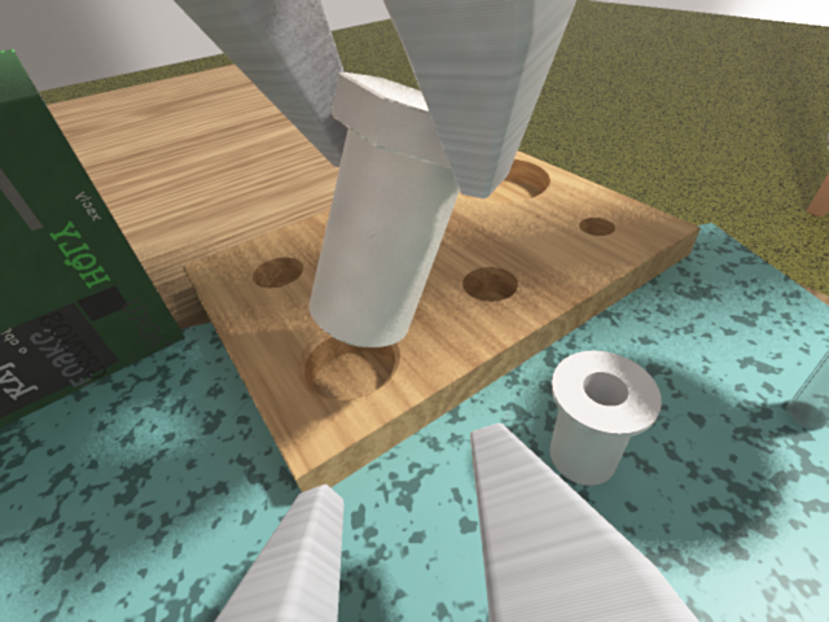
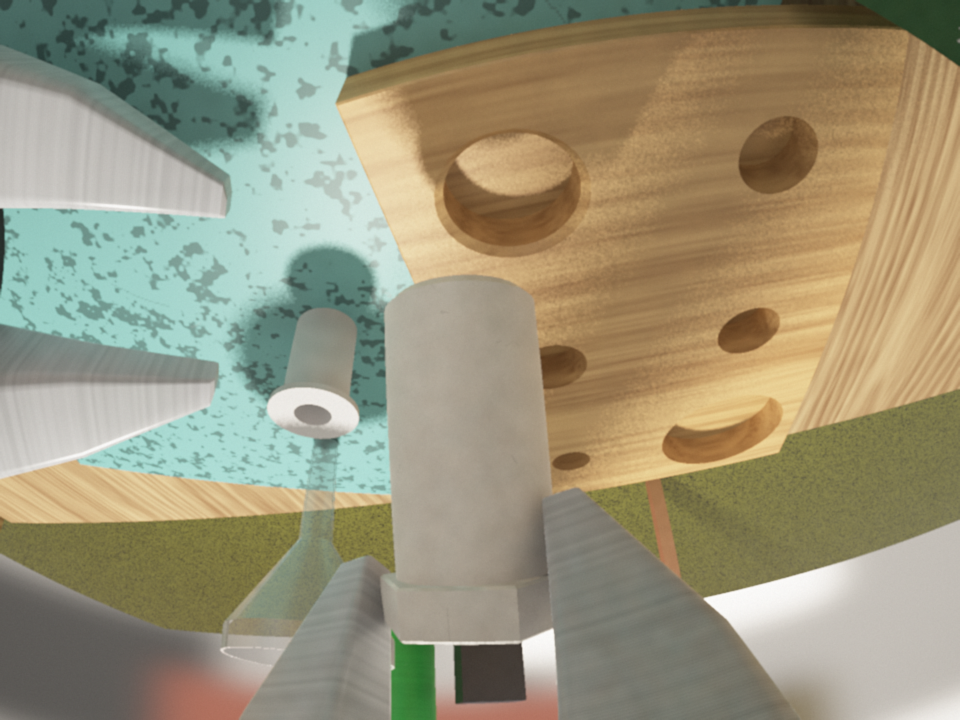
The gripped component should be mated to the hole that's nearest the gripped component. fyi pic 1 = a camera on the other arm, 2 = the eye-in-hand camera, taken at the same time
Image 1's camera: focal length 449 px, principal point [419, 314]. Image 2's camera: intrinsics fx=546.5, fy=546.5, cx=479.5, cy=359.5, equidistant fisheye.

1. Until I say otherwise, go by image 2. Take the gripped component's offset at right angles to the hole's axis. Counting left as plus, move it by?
-13.2 mm
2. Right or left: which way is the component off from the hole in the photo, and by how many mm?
Left, 13.2 mm
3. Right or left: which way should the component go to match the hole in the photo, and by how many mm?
Right, 13.2 mm
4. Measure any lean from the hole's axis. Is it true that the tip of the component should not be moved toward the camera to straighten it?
Yes
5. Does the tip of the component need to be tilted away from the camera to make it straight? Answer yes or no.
yes
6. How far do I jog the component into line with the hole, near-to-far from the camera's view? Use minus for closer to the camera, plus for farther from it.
-3.4 mm
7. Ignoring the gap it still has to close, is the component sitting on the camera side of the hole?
No
